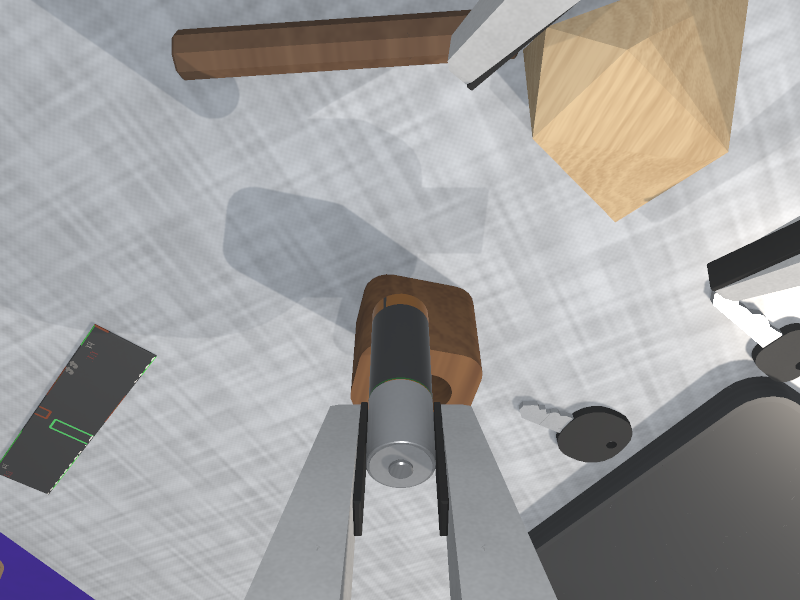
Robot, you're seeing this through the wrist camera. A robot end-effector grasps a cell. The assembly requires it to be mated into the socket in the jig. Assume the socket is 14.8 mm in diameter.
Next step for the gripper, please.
Shift the cell 7 mm to the right and 37 mm away from the viewer. Then guide it straight in.

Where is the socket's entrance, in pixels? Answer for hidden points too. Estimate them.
[426, 393]

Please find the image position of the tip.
[400, 315]

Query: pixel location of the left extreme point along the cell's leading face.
[372, 315]

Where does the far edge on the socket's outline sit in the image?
[427, 410]

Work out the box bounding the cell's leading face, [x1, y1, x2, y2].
[372, 292, 427, 336]

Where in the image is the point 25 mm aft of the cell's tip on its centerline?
[400, 381]

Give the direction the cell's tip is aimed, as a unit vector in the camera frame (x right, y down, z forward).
[0.00, -0.60, 0.80]

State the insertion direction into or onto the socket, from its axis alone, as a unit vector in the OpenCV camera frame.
[0.00, -0.60, 0.80]

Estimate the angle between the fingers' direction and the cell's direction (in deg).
10.5

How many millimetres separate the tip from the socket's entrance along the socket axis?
9 mm

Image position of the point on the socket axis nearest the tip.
[427, 415]

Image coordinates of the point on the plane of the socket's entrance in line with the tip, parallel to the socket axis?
[400, 293]
